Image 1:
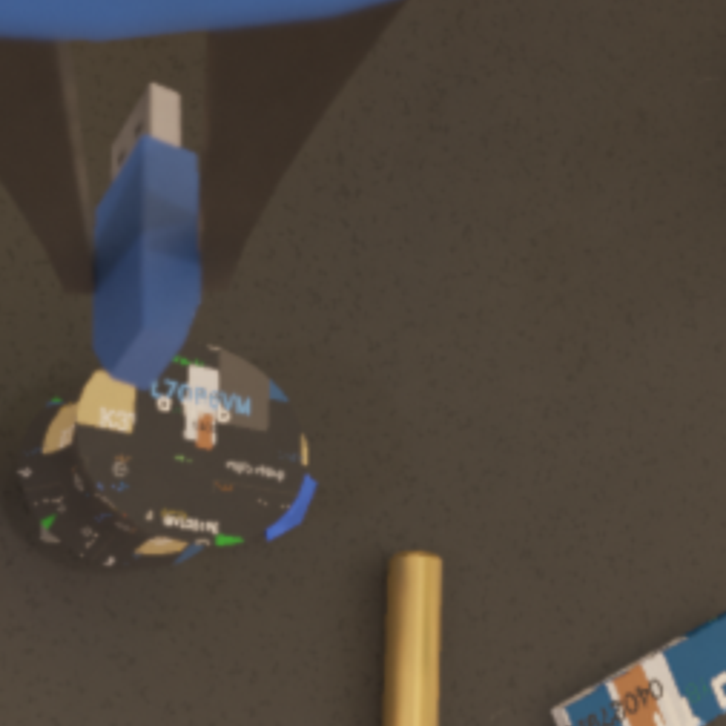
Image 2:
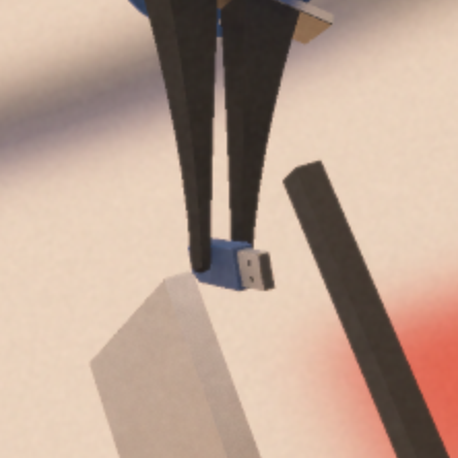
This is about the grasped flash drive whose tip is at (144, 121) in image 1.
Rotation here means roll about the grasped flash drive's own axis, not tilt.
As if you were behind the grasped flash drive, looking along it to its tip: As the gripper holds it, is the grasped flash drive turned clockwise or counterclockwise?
Clockwise
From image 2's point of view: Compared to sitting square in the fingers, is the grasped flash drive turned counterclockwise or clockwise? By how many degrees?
Counterclockwise, 28 deg
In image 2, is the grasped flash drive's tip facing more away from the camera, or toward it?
Toward
